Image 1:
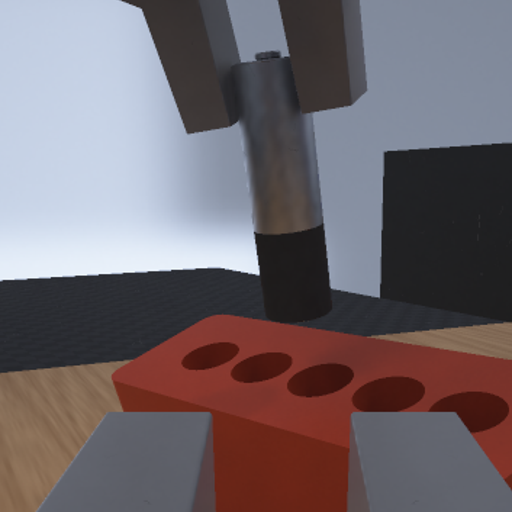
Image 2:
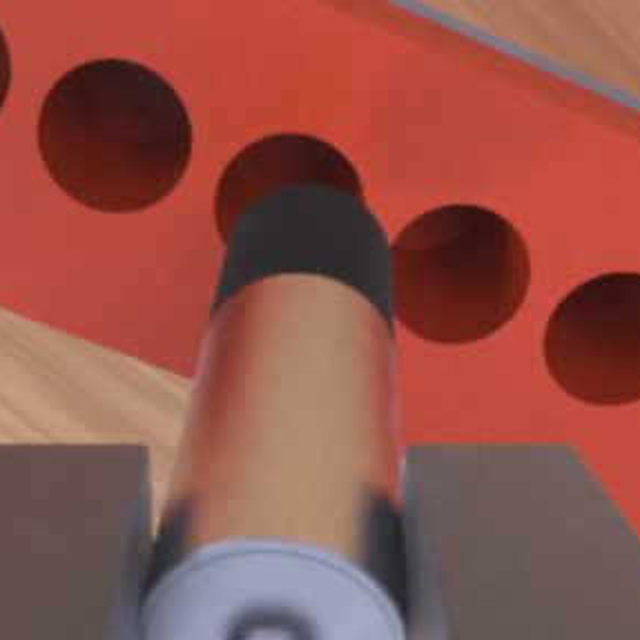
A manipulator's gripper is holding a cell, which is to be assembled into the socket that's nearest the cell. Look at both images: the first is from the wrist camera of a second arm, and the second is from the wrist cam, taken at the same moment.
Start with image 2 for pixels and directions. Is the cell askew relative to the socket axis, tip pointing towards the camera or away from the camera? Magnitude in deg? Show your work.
If it were straight, the cell would be seen about 18° from end-on
It's seen about 24° from end-on
Its tail end leans 24 - 18 = 6° away from the camera, so its tip points towards the camera
Answer: towards, 6°
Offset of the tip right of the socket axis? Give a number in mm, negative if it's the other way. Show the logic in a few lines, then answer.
Tip at (308,260), socket at (289,208)
Gap along the axis ≈ 16.4 mm
Pushed straight in, it lands at (304,209)
Its miss has a component of 14.6 px right
Scale that way ≈ 10.09 px/mm
Offset = 14.6 / 10.09 = 1.4 mm
Answer: +1.4
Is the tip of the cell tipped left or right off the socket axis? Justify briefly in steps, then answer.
Tip at (308,260)
30 mm back along its center line: (290,445)
If it were straight, that would be at (319,404)
The difference has a component of 31.0 px left
At about 15.38 px/mm, that's 31.0 / 15.38 = 2.0 mm
Its tail end leans asin(2.0 / 30) = 4° that way, so its tip points right
Answer: right
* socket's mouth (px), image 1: (320,379)
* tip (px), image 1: (299,312)
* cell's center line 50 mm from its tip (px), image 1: (268,59)
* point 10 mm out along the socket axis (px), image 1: (311,339)
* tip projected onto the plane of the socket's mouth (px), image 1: (314,379)
